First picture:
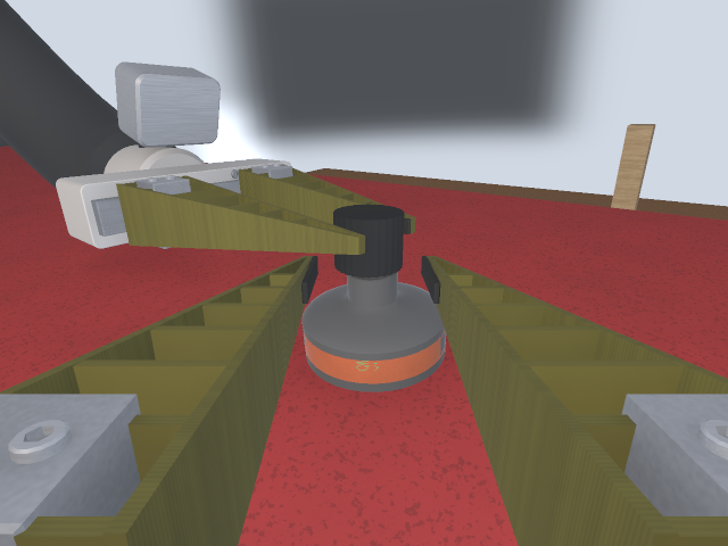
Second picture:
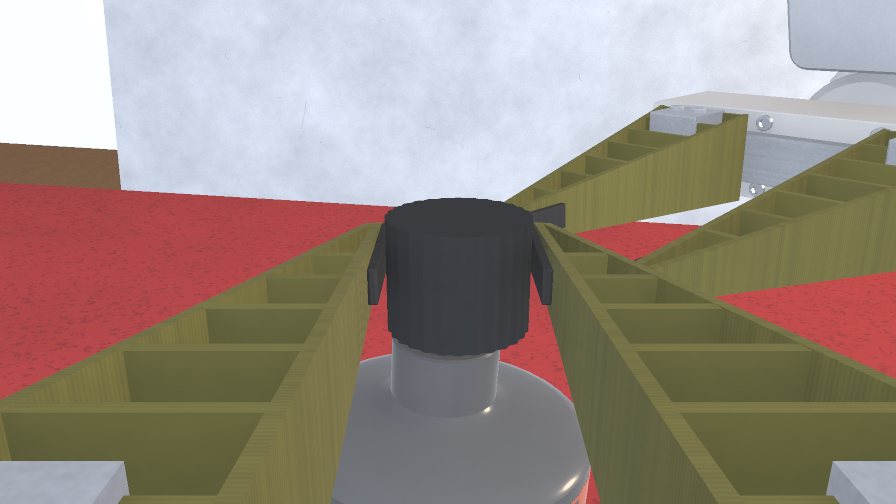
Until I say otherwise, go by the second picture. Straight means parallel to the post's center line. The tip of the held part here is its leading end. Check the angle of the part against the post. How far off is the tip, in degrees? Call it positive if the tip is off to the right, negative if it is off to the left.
+3°
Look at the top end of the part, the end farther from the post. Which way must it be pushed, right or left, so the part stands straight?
Right
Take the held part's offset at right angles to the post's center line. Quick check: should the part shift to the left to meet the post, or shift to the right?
It should shift to the left.
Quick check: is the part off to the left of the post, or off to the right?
It's off to the right.
